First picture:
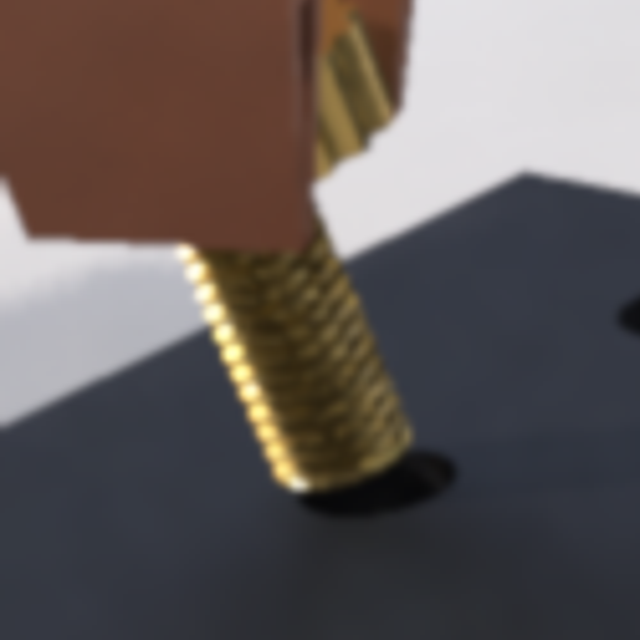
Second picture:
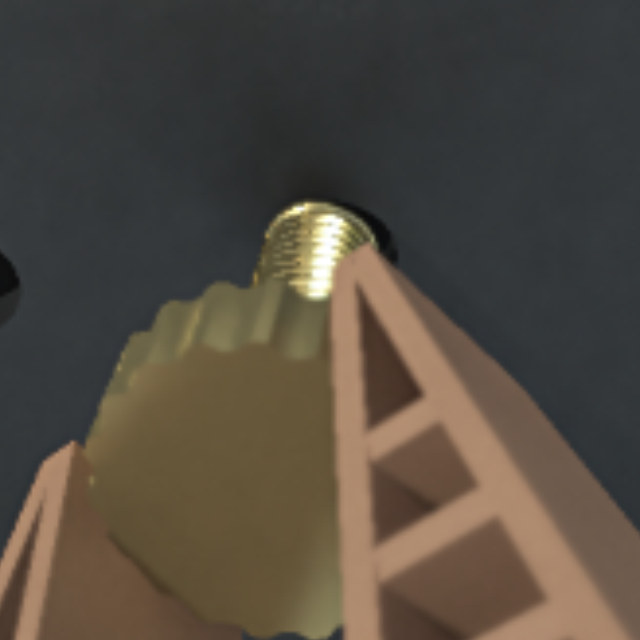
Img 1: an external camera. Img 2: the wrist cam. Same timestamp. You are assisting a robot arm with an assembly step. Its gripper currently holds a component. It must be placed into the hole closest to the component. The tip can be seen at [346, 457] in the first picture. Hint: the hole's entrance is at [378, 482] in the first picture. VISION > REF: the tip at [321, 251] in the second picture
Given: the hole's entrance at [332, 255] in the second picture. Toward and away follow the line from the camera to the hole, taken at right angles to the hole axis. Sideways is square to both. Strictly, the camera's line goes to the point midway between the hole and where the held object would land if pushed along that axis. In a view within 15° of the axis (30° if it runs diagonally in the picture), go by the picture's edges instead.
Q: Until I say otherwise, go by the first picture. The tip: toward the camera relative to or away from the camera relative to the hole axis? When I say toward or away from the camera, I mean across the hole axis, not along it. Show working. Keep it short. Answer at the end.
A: The first picture: tip at [346, 457], hole at [378, 482]
The second picture: tip at [321, 251], hole at [332, 255]
Let g be the gap along the axis, d the offset away from the first picture's camera, and s the offset to the right in the first picture
s ≈ -1.7 mm
In the first picture it looks 2.3 mm out along the axis: 0.91 g + 0.42 d = 2.3
In the second picture it looks -0.3 mm out along the axis: 0.58 g - 0.69 d + 0.44 s = -0.3
Solving: g = 2.0 mm, d = 1.1 mm
So: away

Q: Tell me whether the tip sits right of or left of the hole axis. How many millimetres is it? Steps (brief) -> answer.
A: Tip at [346, 457], hole at [378, 482]
Gap along the axis ≈ 2.0 mm
Pushed straight in, it lands at [352, 481]
Its miss has a component of 25.0 px left
Scale that way ≈ 14.65 px/mm
Offset = 25.0 / 14.65 = 1.7 mm
So: left, 1.7 mm

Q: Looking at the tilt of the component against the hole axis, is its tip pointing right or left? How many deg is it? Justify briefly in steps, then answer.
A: Tip at [346, 457]
10 mm back along its center line: [295, 336]
If it were straight, that would be at [316, 331]
The difference has a component of 21.8 px left
At about 15.05 px/mm, that's 21.8 / 15.05 = 1.4 mm
Its tail end leans asin(1.4 / 10) = 8° that way, so its tip points right
So: right, 8°
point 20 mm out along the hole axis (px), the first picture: [318, 228]
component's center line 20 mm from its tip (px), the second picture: [286, 392]
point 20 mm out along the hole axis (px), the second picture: [331, 413]
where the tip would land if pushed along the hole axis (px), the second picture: [322, 237]
